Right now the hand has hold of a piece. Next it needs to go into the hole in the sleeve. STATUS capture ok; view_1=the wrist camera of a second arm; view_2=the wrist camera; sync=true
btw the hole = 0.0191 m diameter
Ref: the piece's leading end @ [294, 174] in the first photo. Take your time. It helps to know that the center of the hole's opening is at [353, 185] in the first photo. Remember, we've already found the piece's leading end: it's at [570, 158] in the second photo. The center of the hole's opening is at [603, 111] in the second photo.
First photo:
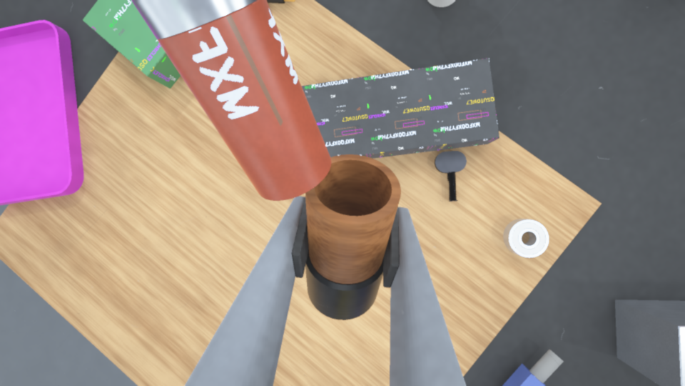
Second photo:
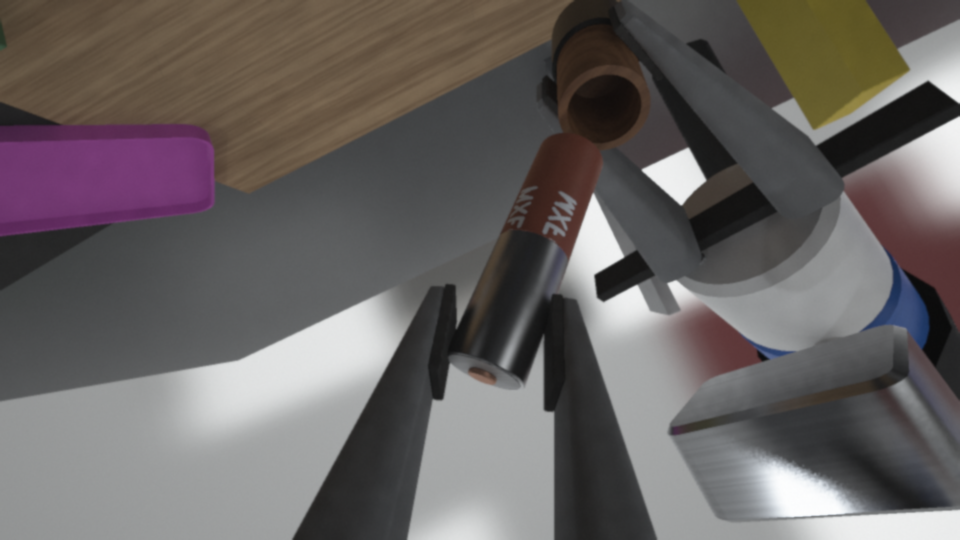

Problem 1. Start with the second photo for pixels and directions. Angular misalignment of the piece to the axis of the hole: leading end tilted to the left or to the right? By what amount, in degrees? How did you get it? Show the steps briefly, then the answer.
Leading end at [570, 158]
50 mm back along its center line: [508, 312]
If it were straight, that would be at [579, 297]
The difference has a component of 77.6 px to the left
At about 4.66 px/mm, that's 77.6 / 4.66 = 16.7 mm
Its tail end leans asin(16.7 / 50) = 20° that way, so its leading end points to the right
So: 20° right
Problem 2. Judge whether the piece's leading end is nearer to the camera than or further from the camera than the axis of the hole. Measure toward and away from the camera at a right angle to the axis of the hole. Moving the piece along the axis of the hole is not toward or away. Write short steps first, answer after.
The second photo: leading end at [570, 158], hole at [603, 111]
The first photo: leading end at [294, 174], hole at [353, 185]
Let g be the gap along the axis, d the offset away from the second photo's camera, and s the offset to the right in the second photo
s ≈ -10.1 mm
In the second photo it looks 9.7 mm out along the axis: 0.47 g + 0.88 d + 0.08 s = 9.7
In the first photo it looks 1.2 mm out along the axis: 0.7 g - 0.59 d - 0.4 s = 1.2
Solving: g = 4.1 mm, d = 9.7 mm
So: further
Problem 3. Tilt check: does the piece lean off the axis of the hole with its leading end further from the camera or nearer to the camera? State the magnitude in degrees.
9° nearer
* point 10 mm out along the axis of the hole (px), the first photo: [356, 154]
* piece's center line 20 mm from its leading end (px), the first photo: [252, 93]
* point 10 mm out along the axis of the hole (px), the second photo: [607, 130]
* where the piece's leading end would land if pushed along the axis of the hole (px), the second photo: [569, 150]
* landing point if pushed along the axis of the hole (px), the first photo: [295, 186]
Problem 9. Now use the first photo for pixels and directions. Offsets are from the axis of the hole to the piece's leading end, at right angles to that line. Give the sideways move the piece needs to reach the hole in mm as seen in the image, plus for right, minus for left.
+14.0 mm
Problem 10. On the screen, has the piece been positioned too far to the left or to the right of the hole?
It has been positioned too far to the left.
